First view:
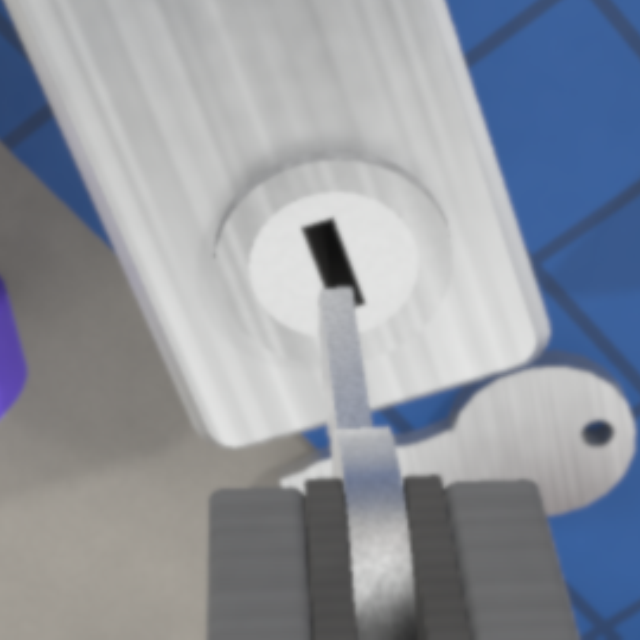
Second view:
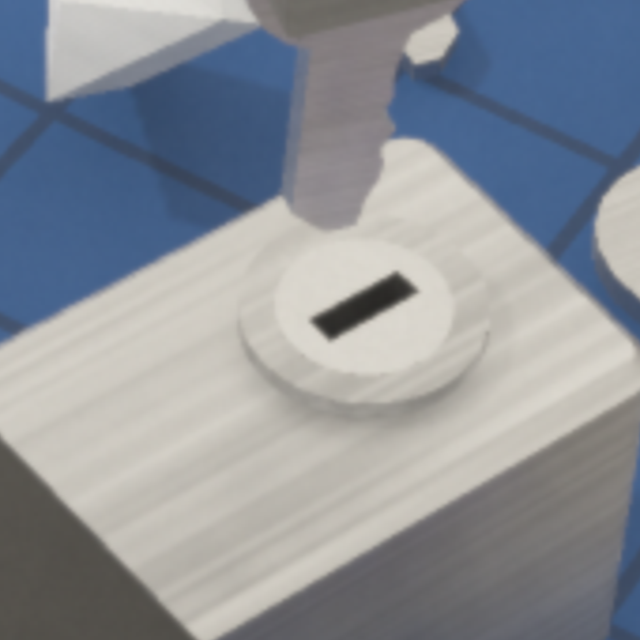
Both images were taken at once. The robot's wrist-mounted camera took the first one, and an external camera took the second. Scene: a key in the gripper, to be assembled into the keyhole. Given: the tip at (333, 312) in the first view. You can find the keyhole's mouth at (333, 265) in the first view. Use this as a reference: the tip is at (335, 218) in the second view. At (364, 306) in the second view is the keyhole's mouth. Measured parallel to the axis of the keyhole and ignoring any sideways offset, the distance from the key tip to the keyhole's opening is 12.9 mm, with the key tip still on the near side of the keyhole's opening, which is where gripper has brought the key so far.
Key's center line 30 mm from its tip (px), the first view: (369, 587)
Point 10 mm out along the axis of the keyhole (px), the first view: (341, 329)
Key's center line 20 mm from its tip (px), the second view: (357, 39)
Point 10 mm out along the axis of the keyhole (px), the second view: (371, 225)
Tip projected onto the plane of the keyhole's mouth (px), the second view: (327, 323)
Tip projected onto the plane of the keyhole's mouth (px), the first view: (323, 230)
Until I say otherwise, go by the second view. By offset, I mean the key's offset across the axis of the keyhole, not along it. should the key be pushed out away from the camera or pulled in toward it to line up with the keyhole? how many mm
pushed out away from the camera, 2.2 mm
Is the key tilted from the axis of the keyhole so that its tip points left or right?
Left
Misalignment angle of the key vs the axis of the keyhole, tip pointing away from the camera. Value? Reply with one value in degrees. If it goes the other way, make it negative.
-2
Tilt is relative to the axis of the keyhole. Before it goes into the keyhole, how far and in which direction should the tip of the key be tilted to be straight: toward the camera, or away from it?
2° away from the camera
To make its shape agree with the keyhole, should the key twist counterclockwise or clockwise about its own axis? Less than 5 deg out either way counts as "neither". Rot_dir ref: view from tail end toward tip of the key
Counterclockwise
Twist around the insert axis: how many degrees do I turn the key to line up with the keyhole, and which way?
17°, counterclockwise
